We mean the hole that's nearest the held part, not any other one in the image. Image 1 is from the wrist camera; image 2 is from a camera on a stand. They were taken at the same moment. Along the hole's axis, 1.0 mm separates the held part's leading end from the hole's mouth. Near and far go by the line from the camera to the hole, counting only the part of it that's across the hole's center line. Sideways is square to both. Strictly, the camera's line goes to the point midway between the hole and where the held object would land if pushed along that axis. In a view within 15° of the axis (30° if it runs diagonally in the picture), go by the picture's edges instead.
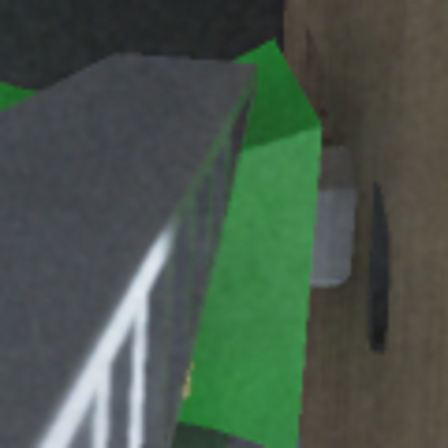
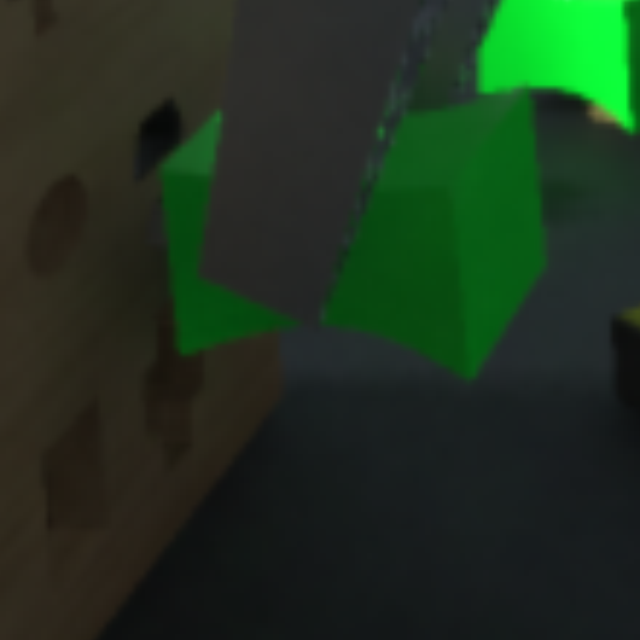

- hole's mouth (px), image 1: (379, 276)
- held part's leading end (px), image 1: (348, 223)
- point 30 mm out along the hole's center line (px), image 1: (60, 330)
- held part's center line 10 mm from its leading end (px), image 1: (253, 233)
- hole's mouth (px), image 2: (158, 135)
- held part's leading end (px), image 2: (168, 205)
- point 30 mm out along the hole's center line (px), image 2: (395, 145)
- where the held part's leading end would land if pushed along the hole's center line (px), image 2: (160, 204)
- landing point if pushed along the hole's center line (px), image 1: (357, 222)
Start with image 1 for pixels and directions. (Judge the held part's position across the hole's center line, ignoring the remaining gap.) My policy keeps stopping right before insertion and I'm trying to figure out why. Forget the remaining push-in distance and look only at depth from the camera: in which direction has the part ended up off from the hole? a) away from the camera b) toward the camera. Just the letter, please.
a
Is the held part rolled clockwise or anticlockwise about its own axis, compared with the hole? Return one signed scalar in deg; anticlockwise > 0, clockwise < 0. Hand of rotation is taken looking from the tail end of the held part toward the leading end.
4
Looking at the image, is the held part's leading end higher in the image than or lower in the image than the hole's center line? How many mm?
5.0 mm higher
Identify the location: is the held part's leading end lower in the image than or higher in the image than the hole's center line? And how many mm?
5.0 mm higher
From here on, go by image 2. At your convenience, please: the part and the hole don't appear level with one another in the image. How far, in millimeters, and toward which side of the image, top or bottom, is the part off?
Toward the bottom, 8.0 mm
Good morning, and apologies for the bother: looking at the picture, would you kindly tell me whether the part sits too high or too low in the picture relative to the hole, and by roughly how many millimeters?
Too low, by 8.0 mm
